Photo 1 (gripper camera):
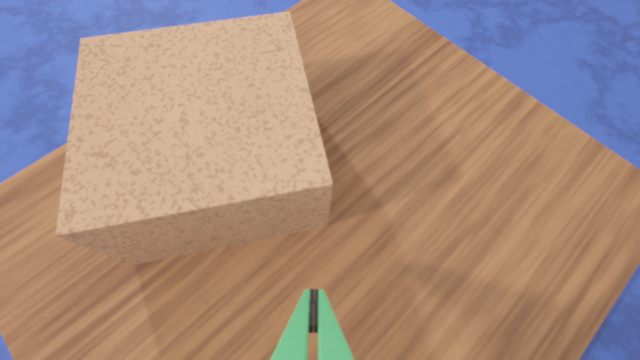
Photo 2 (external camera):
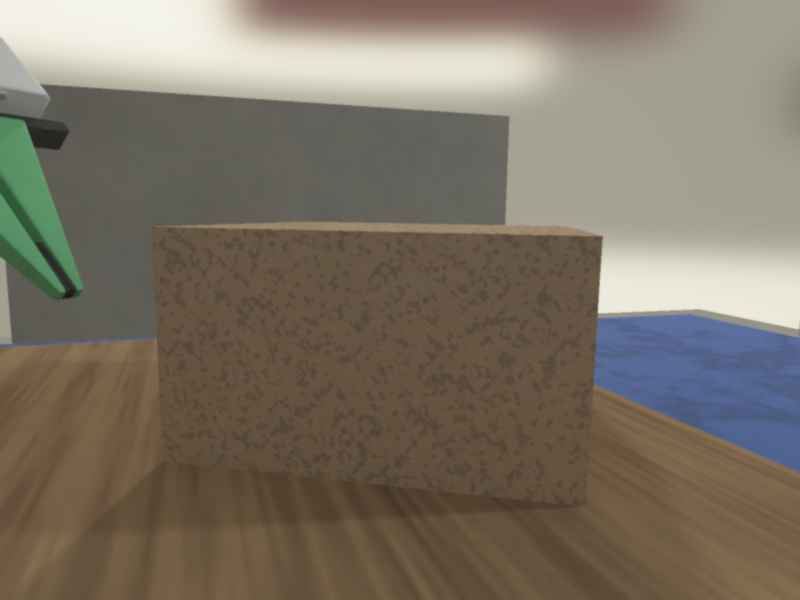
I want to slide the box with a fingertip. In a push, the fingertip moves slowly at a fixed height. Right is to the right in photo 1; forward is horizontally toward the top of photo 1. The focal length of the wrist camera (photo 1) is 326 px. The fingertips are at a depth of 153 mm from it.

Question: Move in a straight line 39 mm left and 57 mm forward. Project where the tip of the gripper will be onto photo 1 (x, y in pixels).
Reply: (243, 181)

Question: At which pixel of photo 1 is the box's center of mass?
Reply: (212, 138)

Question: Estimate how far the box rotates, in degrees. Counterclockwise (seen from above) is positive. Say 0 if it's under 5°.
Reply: 0
